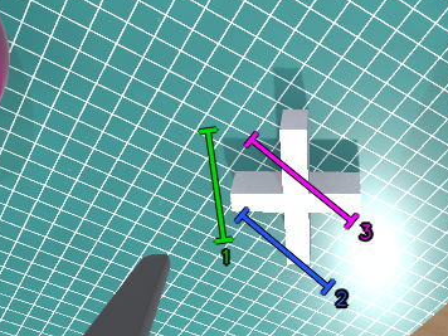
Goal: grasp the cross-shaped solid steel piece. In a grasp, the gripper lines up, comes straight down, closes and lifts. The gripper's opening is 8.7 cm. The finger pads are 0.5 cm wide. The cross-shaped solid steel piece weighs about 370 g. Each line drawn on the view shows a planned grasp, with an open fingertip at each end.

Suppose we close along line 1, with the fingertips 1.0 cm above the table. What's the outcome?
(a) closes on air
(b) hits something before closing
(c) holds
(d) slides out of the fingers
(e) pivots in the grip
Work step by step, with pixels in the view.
Open fingertips: [223, 240] and [207, 130]
Way in: clear.
Between the pads: nothing. They close 0.8 cm to the side of it.
Answer: a
